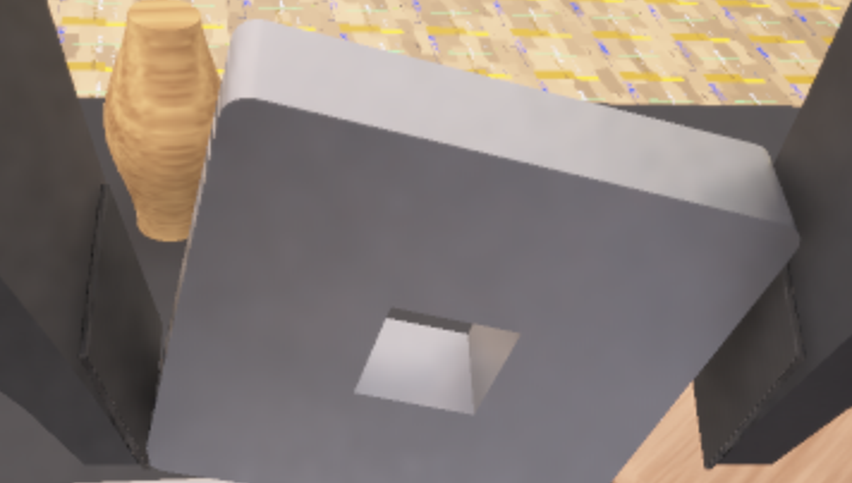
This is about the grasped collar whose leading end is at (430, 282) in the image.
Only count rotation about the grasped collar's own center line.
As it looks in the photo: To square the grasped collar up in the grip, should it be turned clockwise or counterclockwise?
Counterclockwise
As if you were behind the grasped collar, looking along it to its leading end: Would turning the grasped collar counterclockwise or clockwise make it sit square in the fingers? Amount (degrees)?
Counterclockwise, 16°
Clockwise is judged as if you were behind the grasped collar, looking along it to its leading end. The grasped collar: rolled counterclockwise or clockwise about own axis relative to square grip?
Clockwise
